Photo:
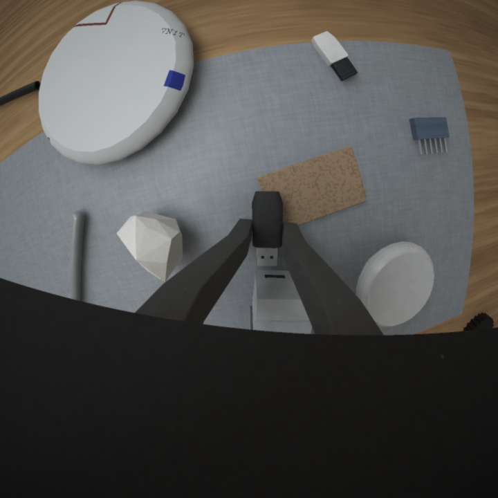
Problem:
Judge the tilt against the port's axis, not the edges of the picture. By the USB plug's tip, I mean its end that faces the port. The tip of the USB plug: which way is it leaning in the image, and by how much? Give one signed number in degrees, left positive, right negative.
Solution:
-3°
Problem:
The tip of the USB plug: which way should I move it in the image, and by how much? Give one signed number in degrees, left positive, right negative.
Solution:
3°
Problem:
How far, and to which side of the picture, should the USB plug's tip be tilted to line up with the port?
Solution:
3° to the left
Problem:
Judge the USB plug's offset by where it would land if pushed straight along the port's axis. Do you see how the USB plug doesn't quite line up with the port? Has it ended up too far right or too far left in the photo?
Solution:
It's ended up too far left.
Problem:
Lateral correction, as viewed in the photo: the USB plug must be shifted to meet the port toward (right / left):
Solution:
Right
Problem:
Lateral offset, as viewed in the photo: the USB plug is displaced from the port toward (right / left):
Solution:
Left
